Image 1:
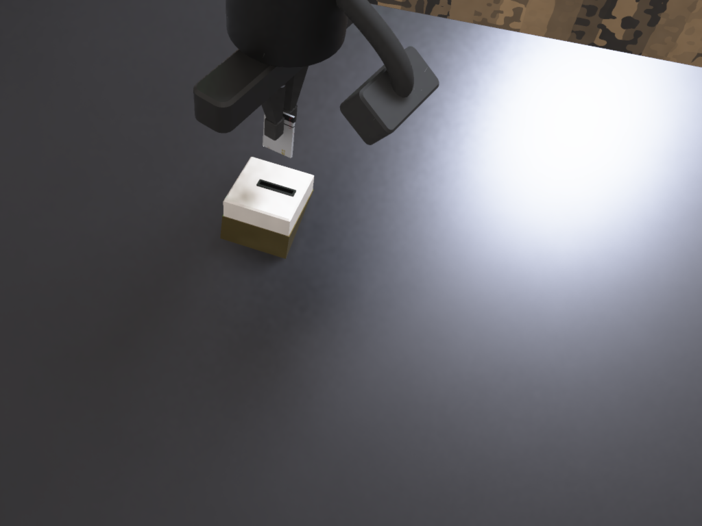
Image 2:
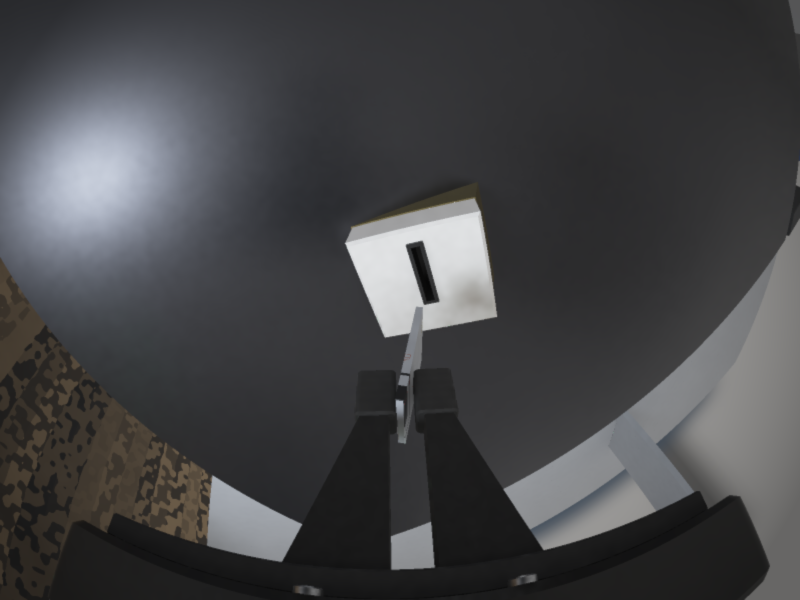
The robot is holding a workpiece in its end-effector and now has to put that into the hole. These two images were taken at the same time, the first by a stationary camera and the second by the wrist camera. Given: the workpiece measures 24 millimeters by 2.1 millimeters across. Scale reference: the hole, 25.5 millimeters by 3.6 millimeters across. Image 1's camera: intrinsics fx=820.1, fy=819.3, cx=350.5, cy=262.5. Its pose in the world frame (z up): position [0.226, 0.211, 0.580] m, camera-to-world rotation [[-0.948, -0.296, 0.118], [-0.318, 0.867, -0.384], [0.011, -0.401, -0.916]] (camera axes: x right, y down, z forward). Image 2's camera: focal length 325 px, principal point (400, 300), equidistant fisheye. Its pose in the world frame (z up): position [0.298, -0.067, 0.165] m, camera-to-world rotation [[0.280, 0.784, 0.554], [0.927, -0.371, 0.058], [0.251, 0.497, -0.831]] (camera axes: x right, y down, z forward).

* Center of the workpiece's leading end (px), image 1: (277, 151)
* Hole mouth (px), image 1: (276, 187)
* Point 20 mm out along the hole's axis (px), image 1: (277, 166)
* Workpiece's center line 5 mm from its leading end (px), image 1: (277, 145)
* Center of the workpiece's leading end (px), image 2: (419, 334)
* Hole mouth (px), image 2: (423, 275)
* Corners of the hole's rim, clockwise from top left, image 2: (410, 248), (419, 246), (435, 299), (426, 301)
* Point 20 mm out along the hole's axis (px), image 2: (423, 306)
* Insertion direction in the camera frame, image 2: [0.06, -0.59, 0.81]
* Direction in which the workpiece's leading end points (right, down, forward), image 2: [0.18, -0.65, 0.74]
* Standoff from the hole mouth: 32.4 mm
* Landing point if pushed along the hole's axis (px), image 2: (420, 279)
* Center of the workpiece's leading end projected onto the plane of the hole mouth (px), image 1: (275, 185)
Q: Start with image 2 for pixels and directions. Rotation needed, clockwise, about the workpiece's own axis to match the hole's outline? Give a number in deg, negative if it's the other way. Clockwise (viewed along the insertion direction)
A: -15
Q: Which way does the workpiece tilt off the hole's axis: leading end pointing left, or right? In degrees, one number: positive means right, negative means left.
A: 7
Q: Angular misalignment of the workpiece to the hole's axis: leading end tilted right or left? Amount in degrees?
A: Right, 7°
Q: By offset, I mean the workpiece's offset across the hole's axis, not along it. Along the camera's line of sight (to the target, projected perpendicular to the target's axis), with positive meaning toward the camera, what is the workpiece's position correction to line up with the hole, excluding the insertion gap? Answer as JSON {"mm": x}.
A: {"mm": 1.9}
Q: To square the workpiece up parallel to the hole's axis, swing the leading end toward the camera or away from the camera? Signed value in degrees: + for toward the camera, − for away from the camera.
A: -5
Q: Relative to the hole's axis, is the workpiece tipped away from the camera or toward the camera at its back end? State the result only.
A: Away
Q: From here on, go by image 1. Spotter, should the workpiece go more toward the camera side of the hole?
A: Yes
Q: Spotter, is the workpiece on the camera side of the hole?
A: No
